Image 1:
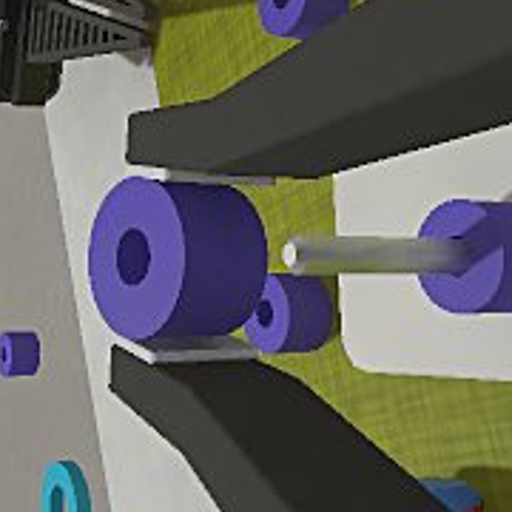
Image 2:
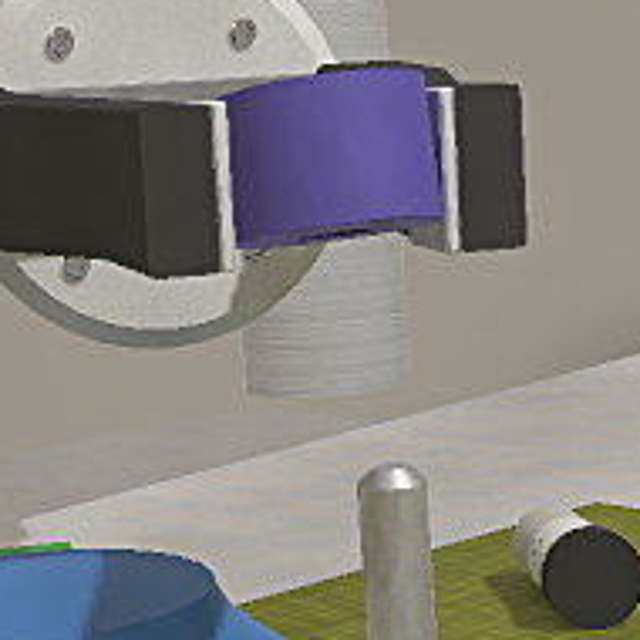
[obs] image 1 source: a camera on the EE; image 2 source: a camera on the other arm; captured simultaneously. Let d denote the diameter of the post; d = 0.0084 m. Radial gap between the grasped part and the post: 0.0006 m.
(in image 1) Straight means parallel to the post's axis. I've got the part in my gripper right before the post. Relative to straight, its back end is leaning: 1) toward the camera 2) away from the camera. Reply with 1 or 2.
1

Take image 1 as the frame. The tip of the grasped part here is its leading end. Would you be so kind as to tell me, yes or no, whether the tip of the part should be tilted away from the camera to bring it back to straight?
No

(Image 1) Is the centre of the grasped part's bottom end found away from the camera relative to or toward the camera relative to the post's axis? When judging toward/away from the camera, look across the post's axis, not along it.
Toward

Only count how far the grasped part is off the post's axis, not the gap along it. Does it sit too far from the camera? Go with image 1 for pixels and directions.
No.
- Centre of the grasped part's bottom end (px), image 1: x=215, y=259
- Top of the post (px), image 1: x=289, y=254
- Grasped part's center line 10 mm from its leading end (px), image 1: x=172, y=258
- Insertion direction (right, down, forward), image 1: [0.87, 0.04, 0.49]
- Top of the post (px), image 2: x=391, y=466
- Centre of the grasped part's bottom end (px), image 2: x=336, y=234
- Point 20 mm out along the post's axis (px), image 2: x=381, y=301
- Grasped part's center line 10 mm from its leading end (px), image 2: x=325, y=155
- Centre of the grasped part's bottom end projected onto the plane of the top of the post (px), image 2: x=350, y=448
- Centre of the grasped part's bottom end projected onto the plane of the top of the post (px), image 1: x=334, y=260

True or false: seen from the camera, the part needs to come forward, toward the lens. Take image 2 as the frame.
True
